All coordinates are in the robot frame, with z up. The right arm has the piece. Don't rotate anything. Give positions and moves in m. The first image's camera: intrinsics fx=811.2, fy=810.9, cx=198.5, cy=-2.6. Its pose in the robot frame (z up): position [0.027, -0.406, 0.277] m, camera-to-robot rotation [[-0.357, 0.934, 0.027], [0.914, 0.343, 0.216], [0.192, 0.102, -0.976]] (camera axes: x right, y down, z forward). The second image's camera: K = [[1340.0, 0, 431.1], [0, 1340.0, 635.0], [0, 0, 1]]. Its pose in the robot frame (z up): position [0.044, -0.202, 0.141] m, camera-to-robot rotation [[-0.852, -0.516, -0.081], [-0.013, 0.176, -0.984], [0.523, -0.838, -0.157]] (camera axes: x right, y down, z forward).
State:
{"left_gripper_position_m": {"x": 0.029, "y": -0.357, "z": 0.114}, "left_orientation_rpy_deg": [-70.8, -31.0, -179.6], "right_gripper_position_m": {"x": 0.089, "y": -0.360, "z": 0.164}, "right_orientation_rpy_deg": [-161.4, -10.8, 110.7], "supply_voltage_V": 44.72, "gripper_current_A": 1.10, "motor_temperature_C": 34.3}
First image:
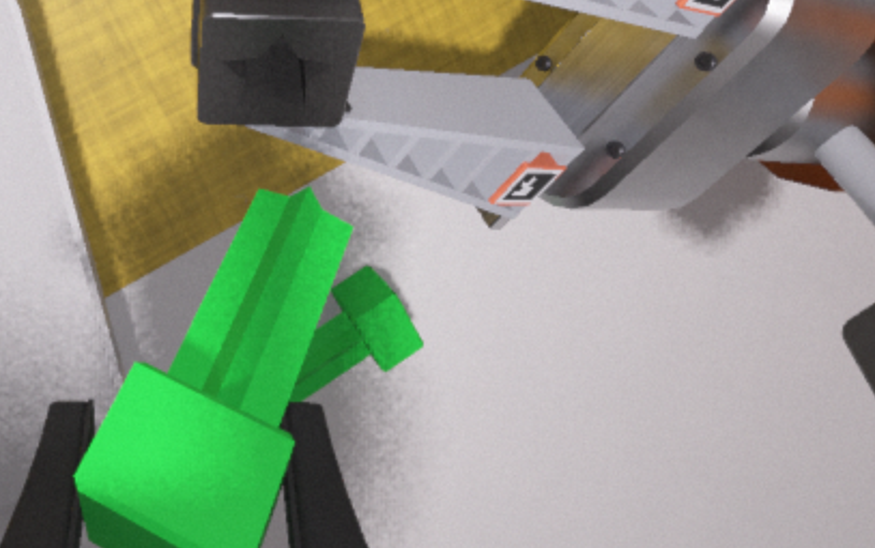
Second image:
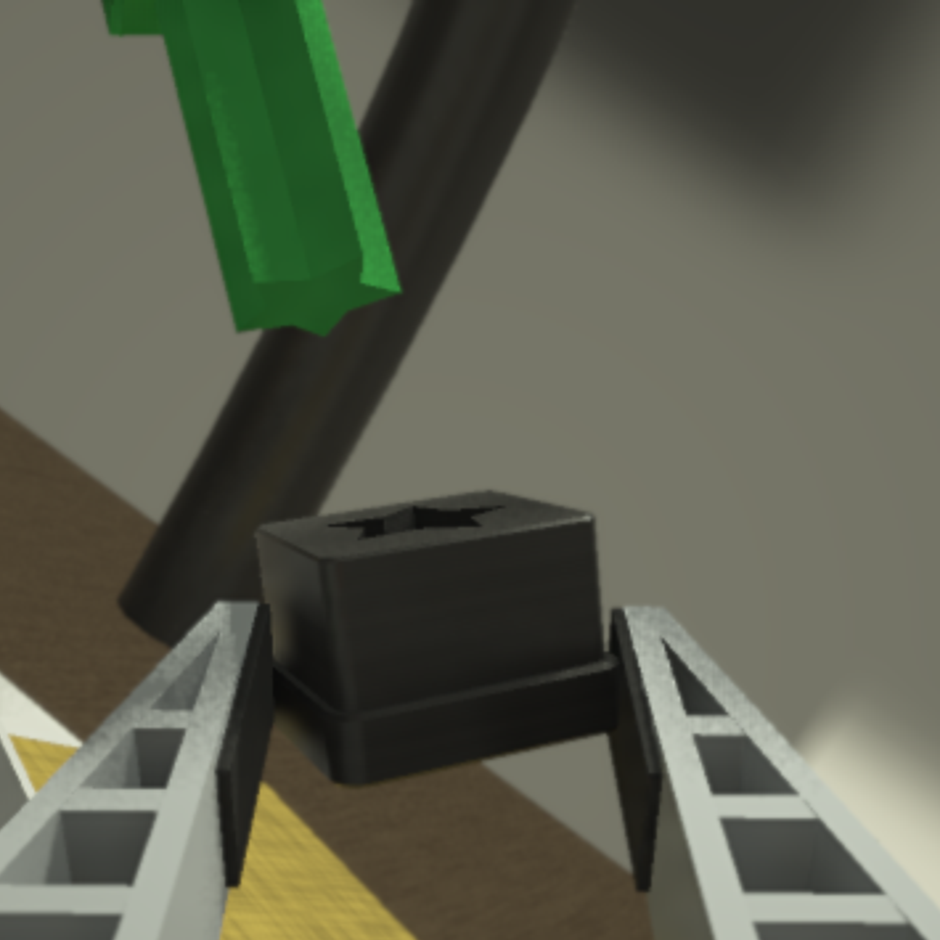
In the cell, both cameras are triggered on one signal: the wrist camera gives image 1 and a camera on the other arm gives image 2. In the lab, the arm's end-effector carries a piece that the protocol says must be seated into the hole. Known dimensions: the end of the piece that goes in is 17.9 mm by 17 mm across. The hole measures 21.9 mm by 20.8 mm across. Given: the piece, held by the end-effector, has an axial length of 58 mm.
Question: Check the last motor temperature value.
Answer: 34.3 C
